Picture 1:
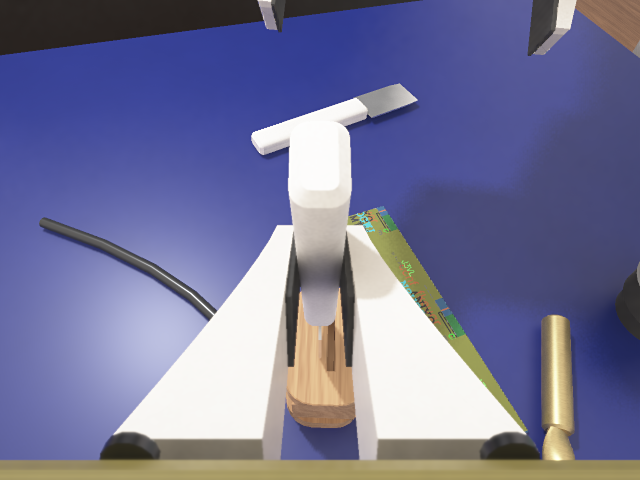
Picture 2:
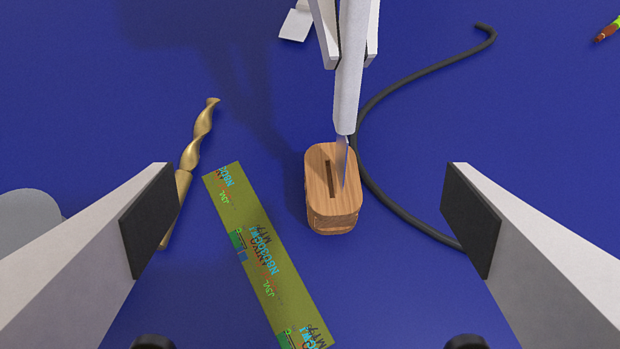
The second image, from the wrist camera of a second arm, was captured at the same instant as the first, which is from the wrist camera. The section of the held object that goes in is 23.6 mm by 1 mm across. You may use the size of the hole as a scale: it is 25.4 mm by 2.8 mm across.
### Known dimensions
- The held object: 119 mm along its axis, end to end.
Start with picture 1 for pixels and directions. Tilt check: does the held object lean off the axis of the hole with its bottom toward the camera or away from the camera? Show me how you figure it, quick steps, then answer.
If it were straight, the held object would be seen about 26° from end-on
It's seen about 13° from end-on
Its upper end leans 26 - 13 = 13° toward the camera, so its bottom points away from the camera
Final answer: away
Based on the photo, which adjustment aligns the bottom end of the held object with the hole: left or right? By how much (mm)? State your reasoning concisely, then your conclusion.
Bottom at (320, 329), hole at (331, 339)
Gap along the axis ≈ 2.8 mm
Pushed straight in, it lands at (319, 333)
Its miss has a component of 11.9 px left
Scale that way ≈ 2.53 px/mm
Offset = 11.9 / 2.53 = 4.7 mm
Final answer: 4.7 mm right
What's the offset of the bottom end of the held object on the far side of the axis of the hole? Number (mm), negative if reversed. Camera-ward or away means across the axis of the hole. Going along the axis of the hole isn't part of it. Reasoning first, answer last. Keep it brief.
Picture 1: bottom at (320, 329), hole at (331, 339)
Picture 2: bottom at (338, 178), hole at (329, 178)
Let g be the gap along the axis, d the offset away from picture 1's camera, and s the offset to the right in picture 1
s ≈ -4.7 mm
In picture 1 it looks 3.0 mm out along the axis: 0.42 g + 0.91 d + 0.03 s = 3.0
In picture 2 it looks 0.2 mm out along the axis: 0.49 g - 0.86 d - 0.13 s = 0.2
Solving: g = 2.9 mm, d = 2.1 mm
Final answer: 2.1
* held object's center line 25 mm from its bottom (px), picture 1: (320, 313)
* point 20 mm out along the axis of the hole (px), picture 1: (333, 315)
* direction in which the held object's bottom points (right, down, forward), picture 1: [0.00, 0.41, 0.91]
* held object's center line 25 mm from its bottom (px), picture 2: (341, 147)
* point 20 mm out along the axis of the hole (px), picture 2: (331, 160)
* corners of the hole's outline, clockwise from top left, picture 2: (325, 160), (329, 159), (334, 197), (329, 197)
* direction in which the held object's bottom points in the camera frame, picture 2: [-0.01, 0.68, 0.73]
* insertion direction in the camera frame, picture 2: [-0.01, 0.50, 0.87]
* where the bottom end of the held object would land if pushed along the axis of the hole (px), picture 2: (338, 181)
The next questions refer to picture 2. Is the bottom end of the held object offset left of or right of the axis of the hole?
right
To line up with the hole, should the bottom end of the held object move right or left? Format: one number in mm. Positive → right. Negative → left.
-5.0
